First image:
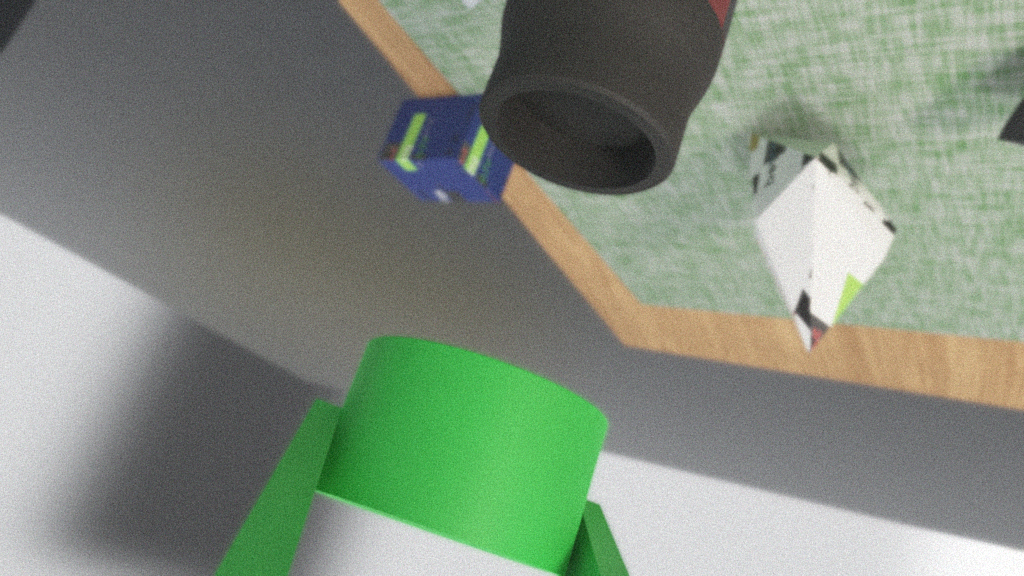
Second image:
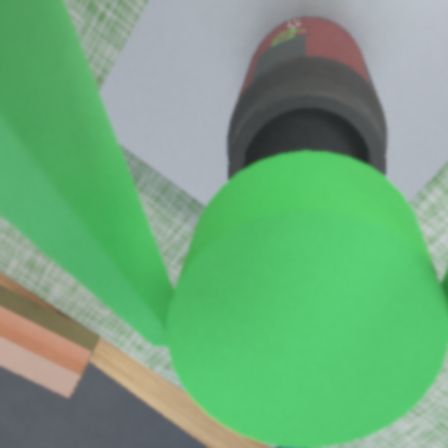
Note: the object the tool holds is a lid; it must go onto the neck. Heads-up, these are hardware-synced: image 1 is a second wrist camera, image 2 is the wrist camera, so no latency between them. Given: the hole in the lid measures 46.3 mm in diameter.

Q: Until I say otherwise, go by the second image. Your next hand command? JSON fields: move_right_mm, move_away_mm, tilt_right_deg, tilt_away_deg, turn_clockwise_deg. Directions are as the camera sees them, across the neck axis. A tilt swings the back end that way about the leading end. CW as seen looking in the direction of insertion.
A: {"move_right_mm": 0.4, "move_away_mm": -0.4, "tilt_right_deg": 0, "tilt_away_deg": 0, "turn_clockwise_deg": 0}
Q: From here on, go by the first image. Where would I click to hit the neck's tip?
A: (573, 143)
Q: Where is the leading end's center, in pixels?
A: (486, 386)
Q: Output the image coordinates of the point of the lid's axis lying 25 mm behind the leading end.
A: (443, 512)
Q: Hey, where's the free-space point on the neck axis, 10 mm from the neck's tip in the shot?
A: (560, 182)
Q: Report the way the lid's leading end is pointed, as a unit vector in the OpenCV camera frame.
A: [0.31, -0.89, 0.32]
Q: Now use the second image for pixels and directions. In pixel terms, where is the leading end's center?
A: (304, 269)
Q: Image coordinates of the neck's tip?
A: (305, 176)
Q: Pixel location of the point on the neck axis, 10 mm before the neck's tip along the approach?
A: (305, 188)
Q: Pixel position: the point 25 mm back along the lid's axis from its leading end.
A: (304, 332)
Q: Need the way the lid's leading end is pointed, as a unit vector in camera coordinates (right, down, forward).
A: [0.10, -0.60, 0.79]
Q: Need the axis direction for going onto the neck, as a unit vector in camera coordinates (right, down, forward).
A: [0.10, -0.60, 0.79]
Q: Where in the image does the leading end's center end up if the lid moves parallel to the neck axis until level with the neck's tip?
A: (304, 177)
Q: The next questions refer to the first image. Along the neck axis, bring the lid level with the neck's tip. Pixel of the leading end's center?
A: (571, 143)
